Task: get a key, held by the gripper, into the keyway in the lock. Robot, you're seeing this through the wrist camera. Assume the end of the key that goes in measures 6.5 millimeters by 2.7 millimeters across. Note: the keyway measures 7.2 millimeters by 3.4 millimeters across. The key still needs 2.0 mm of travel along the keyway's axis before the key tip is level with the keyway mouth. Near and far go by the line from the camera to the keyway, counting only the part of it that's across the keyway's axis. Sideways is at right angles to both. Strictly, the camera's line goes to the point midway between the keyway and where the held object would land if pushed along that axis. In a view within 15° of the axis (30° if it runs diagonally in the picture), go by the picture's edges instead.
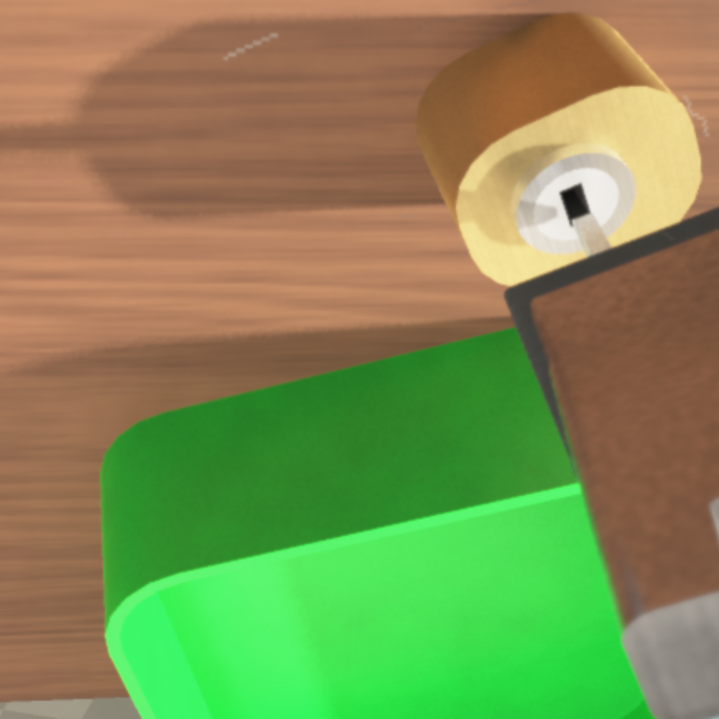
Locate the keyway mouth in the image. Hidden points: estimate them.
(575, 205)
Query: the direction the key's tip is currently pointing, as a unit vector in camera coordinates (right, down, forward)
[-0.02, -0.65, 0.76]
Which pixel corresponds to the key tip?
(582, 221)
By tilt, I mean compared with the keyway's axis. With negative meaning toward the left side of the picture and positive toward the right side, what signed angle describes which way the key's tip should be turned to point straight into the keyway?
-2.7°
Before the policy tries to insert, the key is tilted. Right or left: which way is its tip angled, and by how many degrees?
Right, 2.7 degrees
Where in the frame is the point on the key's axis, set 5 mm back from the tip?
(592, 241)
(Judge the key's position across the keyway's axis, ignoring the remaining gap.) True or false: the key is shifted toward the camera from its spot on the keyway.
False
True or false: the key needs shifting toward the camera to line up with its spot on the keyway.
True
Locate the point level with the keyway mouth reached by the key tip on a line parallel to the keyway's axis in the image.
(577, 214)
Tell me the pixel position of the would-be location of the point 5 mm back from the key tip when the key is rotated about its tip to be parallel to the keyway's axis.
(594, 240)
